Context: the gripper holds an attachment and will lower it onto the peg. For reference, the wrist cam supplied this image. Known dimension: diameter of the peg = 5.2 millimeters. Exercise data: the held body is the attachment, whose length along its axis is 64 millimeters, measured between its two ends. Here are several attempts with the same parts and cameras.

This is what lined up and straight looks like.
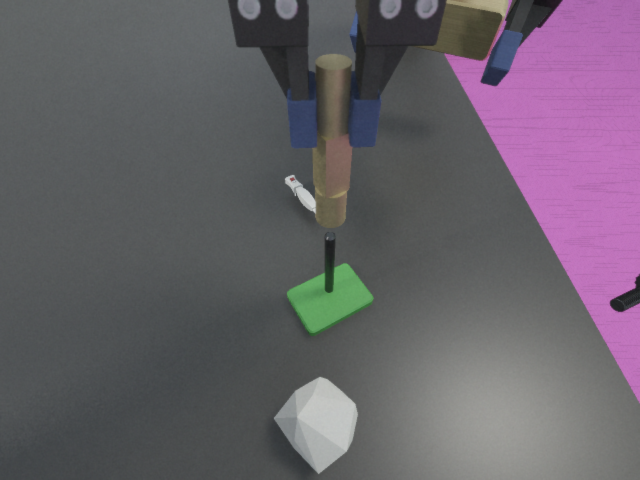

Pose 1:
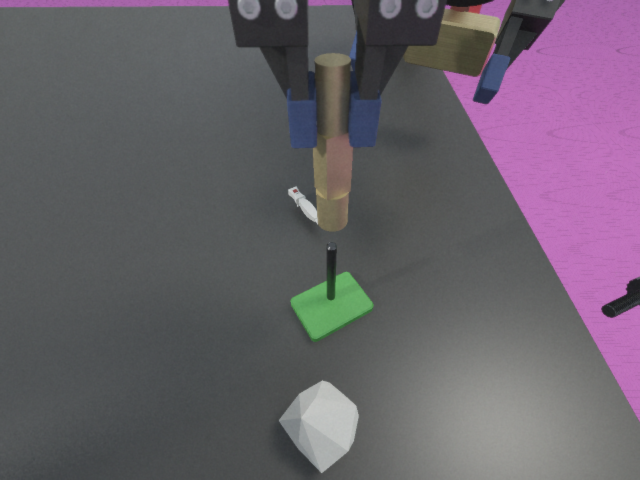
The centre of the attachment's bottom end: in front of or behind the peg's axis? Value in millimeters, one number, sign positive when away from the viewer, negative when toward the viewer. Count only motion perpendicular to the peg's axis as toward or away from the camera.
-4.6
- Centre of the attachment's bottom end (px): (332, 221)
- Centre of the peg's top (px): (331, 244)
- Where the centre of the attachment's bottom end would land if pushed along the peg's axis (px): (331, 252)
